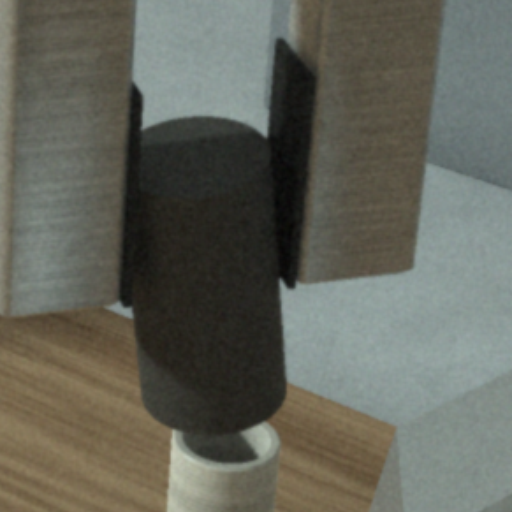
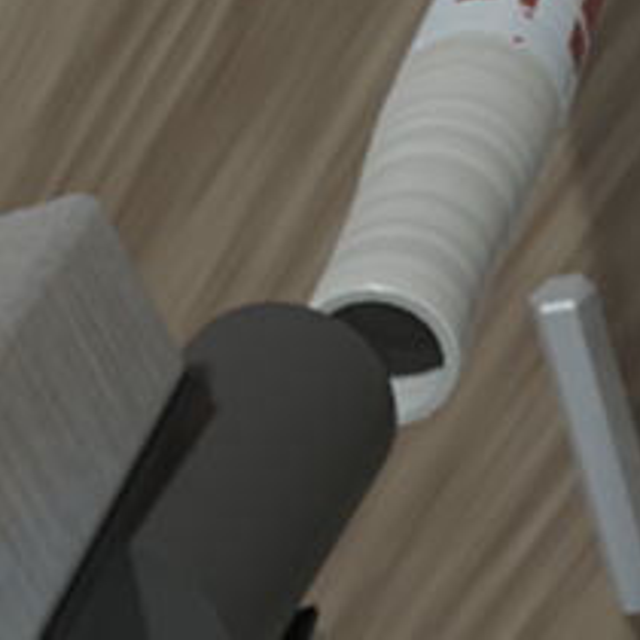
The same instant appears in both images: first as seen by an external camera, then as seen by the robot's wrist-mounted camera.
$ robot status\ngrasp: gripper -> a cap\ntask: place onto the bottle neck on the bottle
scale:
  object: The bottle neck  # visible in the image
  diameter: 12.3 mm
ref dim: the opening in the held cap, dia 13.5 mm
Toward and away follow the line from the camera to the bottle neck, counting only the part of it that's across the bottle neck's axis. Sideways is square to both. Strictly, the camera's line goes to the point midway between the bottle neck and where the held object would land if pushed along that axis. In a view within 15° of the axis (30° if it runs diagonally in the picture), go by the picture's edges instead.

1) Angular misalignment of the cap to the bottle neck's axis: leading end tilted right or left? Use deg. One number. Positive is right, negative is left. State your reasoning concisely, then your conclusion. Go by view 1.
Leading end at (213, 392)
30 mm back along its center line: (194, 169)
If it were straight, that would be at (232, 159)
The difference has a component of 36.8 px left
At about 9.62 px/mm, that's 36.8 / 9.62 = 3.8 mm
Its rear end leans asin(3.8 / 30) = 7° that way, so its leading end points right
Answer: 7

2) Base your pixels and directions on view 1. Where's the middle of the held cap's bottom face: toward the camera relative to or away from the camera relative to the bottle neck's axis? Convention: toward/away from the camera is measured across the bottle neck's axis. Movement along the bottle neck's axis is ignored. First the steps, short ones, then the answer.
View 1: leading end at (213, 392), bottle neck at (226, 438)
View 2: leading end at (285, 405), bottle neck at (376, 358)
Let g be the gap along the axis, d the offset away from view 1's camera, and s the offset to the right in view 1
s ≈ -1.8 mm
In view 1 it looks 4.9 mm out along the axis: 0.82 g + 0.58 d = 4.9
In view 2 it looks -4.6 mm across the axis (right is positive): 0.94 d + 0.34 s = -4.6
Solving: g = 9.0 mm, d = -4.2 mm
Answer: Toward

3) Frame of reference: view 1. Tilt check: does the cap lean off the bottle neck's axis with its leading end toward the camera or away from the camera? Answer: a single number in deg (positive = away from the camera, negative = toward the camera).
4

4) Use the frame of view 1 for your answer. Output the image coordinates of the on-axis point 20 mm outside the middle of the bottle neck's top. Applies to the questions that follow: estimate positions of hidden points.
(238, 291)

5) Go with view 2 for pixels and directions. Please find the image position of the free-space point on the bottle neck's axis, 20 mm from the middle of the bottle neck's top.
(307, 529)

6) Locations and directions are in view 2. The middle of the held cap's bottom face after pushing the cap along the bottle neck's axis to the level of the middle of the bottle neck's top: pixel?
(318, 334)

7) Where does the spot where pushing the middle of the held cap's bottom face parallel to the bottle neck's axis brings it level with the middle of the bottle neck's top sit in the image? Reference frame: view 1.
(208, 457)
